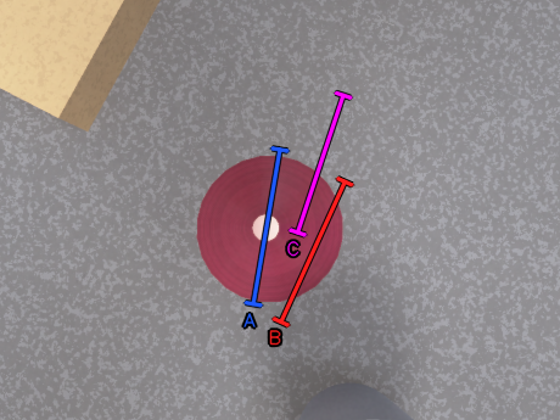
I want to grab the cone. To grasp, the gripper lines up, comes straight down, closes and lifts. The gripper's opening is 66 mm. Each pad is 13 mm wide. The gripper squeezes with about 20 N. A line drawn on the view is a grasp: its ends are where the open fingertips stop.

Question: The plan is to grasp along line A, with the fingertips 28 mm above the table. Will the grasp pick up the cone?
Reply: No.
